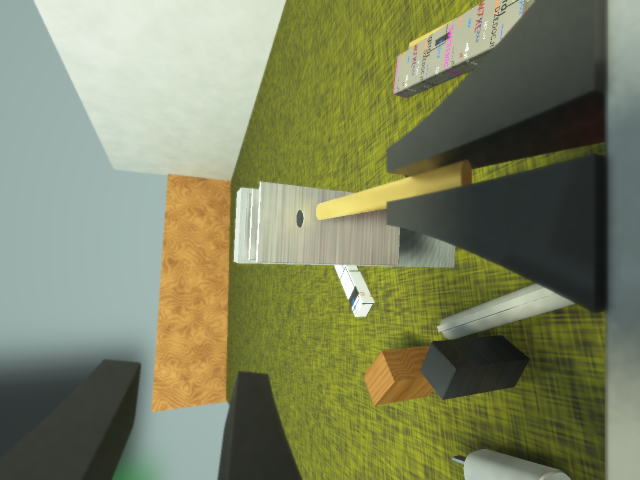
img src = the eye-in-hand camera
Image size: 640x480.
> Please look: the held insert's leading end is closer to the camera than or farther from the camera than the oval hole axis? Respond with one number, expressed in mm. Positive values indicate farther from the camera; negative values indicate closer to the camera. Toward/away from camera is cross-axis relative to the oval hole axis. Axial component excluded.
8.3

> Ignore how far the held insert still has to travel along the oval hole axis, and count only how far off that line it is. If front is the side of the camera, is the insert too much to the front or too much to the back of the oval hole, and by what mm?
Too much to the back, 8.3 mm.

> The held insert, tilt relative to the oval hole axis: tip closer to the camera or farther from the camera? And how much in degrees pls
0°
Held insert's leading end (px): (319, 211)
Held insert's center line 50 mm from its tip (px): (381, 197)
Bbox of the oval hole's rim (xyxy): [296, 209, 304, 227]
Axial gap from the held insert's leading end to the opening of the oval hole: 2.4 mm
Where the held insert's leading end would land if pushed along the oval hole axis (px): (317, 212)
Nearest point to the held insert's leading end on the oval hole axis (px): (302, 218)
